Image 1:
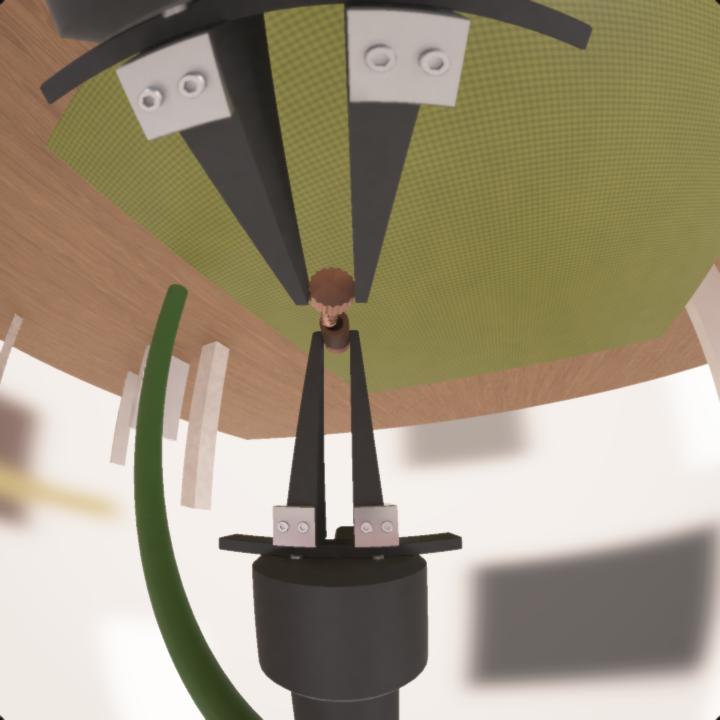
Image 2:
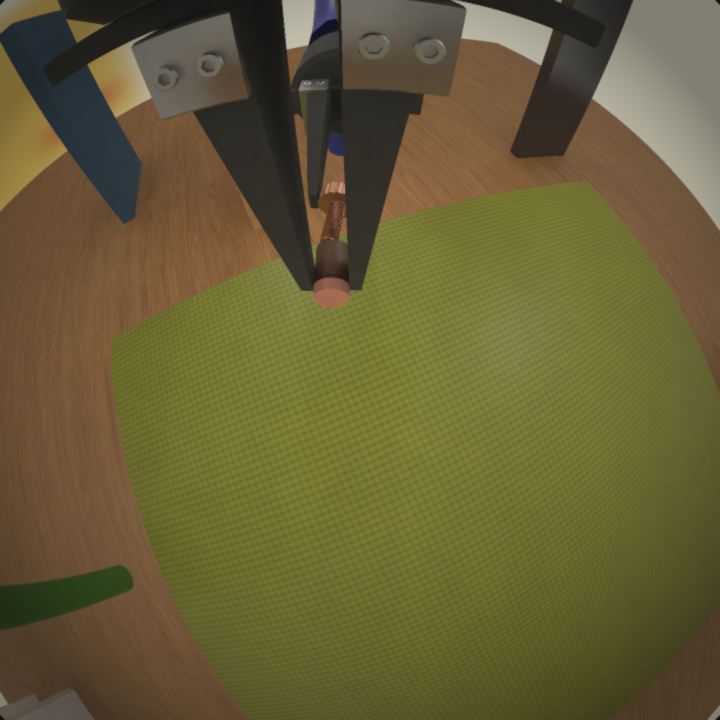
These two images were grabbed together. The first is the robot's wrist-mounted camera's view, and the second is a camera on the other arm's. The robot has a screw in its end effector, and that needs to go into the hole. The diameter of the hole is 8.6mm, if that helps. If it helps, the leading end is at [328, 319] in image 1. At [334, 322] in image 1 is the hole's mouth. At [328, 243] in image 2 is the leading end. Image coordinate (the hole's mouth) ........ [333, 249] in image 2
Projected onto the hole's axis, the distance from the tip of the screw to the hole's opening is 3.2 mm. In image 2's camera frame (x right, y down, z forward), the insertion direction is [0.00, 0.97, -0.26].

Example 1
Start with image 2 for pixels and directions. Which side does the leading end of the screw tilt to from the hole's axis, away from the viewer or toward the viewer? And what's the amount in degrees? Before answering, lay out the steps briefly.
Leading end at [328, 243]
20 mm back along its center line: [336, 209]
If it were straight, that would be at [330, 209]
The difference has a component of 1.0 px toward the viewer
At about 1.41 px/mm, that's 1.0 / 1.41 = 0.7 mm
Its tail end leans asin(0.7 / 20) = 2° that way, so its leading end points away from the viewer
Answer: away, 2°
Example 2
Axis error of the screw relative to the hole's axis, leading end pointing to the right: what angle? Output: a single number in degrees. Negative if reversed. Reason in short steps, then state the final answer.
Leading end at [328, 243]
20 mm back along its center line: [336, 209]
If it were straight, that would be at [330, 209]
The difference has a component of 5.9 px to the right
At about 2.16 px/mm, that's 5.9 / 2.16 = 2.7 mm
Its tail end leans asin(2.7 / 20) = 8° that way, so its leading end points to the left
Answer: -8
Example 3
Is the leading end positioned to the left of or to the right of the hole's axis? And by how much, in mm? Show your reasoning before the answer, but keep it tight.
Leading end at [328, 243], hole at [333, 249]
Gap along the axis ≈ 3.2 mm
Pushed straight in, it lands at [328, 249]
Its miss has a component of 5.2 px to the left
Scale that way ≈ 2.35 px/mm
Offset = 5.2 / 2.35 = 2.2 mm
Answer: left, 2.2 mm
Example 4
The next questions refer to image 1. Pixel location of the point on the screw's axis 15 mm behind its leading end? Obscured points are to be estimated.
[330, 304]
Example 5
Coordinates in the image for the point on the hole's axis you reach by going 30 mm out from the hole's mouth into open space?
[328, 287]
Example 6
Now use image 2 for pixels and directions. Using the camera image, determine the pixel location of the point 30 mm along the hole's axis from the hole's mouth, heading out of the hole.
[336, 199]
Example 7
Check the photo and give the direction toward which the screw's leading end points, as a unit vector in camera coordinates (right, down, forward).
[-0.14, 0.96, -0.24]
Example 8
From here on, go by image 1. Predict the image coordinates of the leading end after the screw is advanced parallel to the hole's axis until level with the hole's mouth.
[329, 322]
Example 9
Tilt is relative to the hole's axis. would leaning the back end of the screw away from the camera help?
yes
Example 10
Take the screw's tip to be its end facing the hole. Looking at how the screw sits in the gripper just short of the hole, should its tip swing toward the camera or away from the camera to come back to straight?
Its tip should swing 3° toward the camera.
